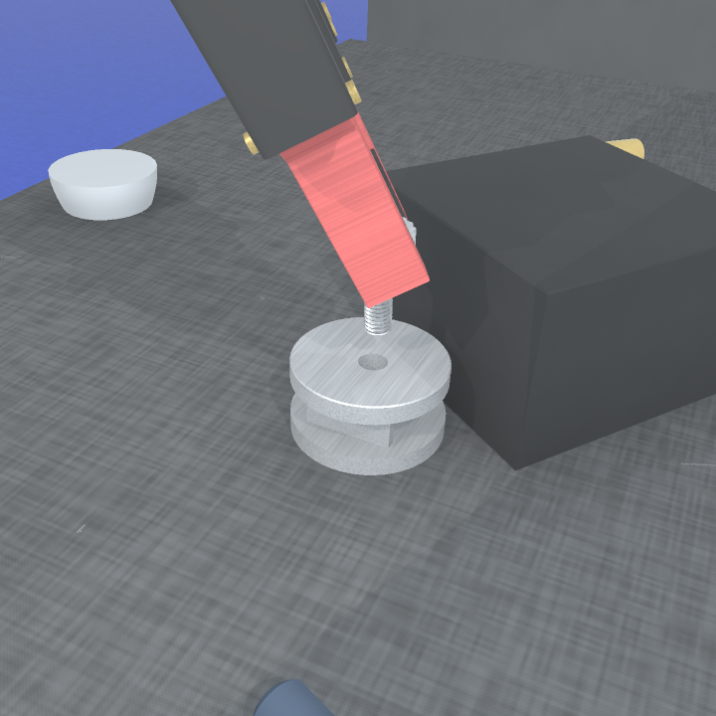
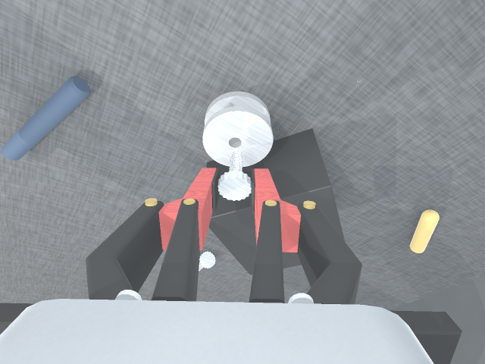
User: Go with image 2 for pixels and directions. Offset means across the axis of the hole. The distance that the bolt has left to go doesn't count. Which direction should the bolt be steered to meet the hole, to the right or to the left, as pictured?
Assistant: It should be steered to the left.

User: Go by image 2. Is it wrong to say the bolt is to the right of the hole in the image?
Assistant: No

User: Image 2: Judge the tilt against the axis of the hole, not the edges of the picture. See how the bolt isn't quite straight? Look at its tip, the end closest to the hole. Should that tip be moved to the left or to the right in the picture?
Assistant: Left

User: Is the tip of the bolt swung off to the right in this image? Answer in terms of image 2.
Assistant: Yes.

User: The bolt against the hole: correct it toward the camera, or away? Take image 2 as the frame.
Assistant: toward the camera

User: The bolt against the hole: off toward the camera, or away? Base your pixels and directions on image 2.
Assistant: away

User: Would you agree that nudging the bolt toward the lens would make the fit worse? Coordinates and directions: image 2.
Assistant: No

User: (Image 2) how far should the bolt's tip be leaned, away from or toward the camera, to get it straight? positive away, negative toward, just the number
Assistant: -2°

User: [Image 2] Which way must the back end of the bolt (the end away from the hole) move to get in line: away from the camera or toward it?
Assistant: Away from the camera
